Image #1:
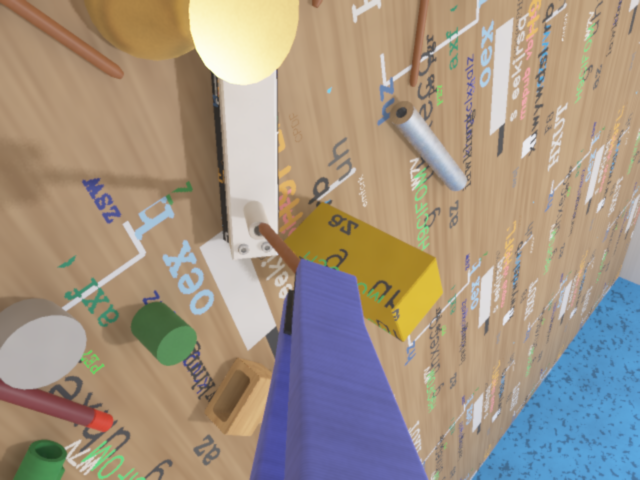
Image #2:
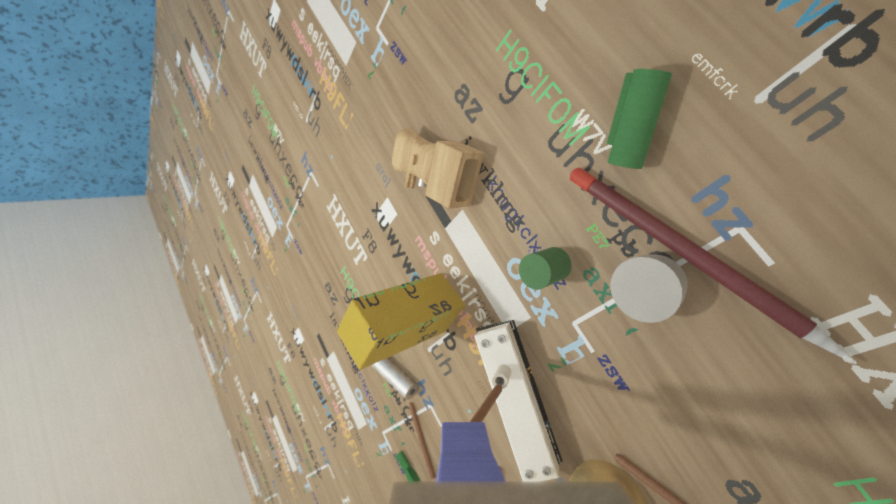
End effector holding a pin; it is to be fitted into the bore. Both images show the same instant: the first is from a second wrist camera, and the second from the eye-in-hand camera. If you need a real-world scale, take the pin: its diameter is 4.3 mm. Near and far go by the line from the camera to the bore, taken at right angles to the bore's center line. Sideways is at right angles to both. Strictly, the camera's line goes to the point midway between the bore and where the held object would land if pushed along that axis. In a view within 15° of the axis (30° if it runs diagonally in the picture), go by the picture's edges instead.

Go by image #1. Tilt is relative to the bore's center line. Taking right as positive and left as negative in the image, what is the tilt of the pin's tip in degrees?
-12°
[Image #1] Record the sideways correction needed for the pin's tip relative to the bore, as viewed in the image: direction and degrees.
Right, 12°
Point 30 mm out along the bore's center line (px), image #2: (490, 403)
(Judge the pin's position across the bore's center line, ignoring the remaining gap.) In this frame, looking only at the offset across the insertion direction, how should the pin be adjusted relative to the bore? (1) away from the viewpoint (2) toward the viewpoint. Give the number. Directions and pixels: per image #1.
1
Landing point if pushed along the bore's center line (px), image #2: (499, 386)
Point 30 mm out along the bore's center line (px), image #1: (273, 277)
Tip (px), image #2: (499, 386)
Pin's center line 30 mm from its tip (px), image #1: (294, 263)
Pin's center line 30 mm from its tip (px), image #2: (479, 417)
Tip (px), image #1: (262, 225)
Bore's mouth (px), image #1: (259, 230)
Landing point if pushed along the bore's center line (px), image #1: (261, 225)
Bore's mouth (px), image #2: (499, 381)
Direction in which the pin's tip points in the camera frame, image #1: [-0.43, -0.42, 0.80]
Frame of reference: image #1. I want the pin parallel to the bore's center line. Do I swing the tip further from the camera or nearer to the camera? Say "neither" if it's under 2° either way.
neither
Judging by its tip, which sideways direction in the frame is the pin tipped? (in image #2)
Right
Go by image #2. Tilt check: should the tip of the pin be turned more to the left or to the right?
left
